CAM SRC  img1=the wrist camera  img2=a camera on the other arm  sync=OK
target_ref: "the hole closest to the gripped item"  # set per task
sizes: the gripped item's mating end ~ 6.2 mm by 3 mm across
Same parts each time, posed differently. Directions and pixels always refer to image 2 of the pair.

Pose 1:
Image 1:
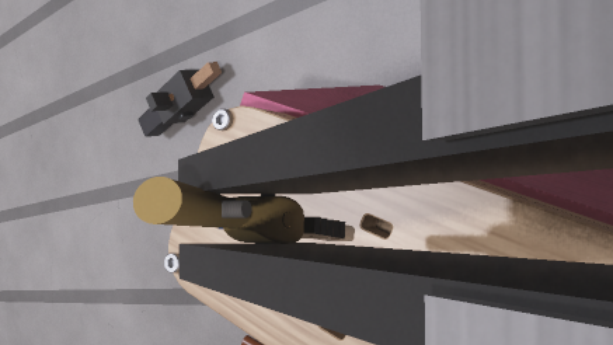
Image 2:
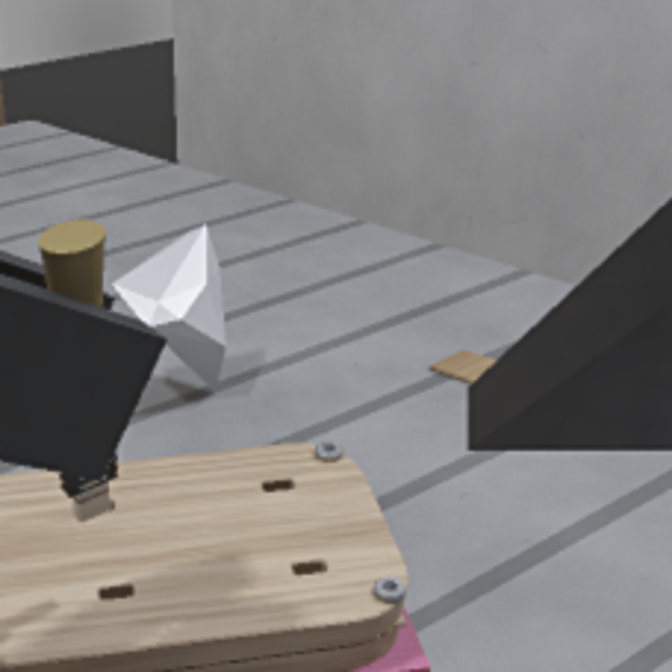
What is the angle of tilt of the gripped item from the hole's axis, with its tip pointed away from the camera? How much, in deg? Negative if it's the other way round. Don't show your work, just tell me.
5
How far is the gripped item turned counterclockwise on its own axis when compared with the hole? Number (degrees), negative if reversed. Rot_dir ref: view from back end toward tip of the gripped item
23
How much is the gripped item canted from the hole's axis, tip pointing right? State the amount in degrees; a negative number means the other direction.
0
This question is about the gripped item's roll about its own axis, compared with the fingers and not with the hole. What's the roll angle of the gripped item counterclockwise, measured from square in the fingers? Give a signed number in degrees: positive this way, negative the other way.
0

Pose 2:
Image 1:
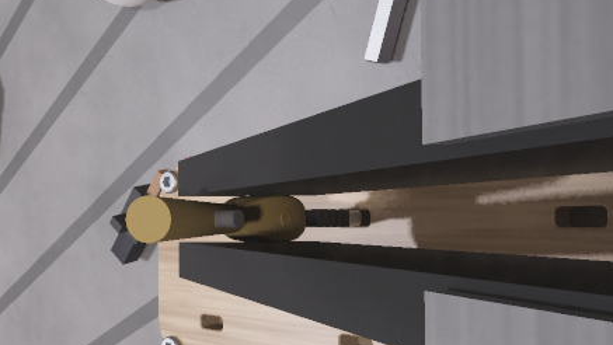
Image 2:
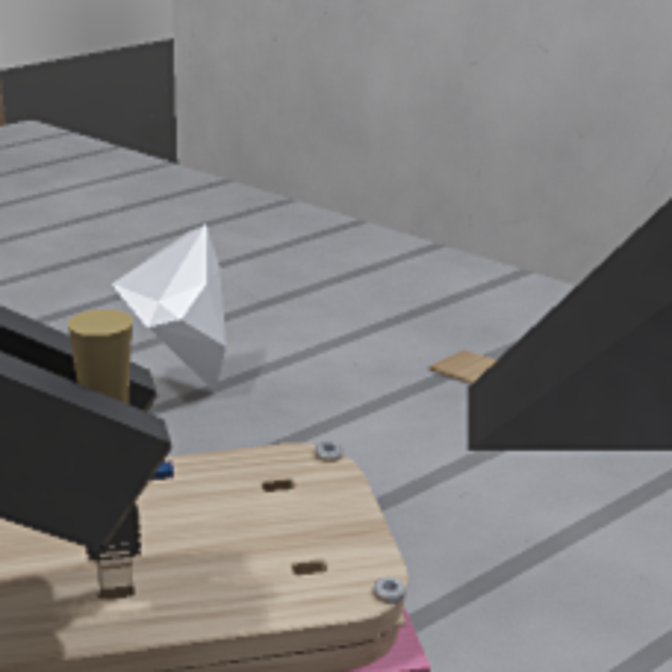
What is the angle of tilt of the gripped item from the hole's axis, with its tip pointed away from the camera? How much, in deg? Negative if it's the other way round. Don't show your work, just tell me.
0
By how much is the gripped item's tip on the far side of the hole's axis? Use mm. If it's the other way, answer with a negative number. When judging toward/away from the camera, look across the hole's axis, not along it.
0.0
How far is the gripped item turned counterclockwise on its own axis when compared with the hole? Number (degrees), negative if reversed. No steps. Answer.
0
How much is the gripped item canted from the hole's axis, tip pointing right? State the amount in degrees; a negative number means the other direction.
0
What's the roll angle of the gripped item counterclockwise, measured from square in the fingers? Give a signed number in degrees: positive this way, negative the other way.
0

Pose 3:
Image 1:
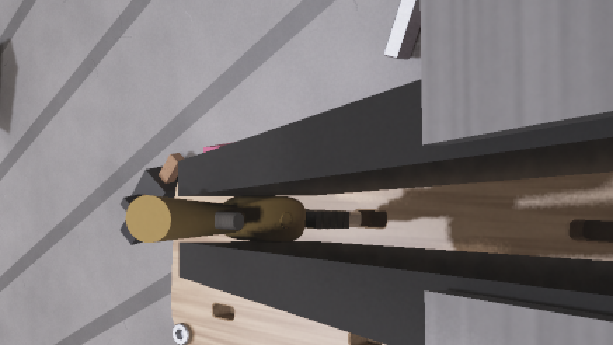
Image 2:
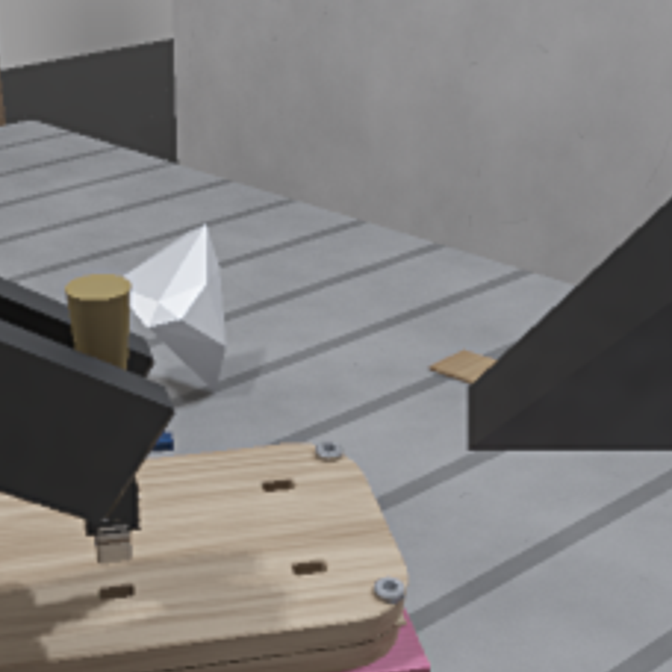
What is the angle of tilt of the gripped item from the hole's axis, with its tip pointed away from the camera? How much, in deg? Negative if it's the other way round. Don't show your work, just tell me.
0
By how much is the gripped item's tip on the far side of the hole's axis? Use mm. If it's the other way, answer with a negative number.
-0.1
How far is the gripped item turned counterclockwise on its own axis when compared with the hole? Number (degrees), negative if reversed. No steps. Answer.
0
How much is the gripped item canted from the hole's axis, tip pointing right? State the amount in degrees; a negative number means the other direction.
0
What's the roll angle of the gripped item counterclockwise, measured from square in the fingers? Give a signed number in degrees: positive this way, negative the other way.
-3
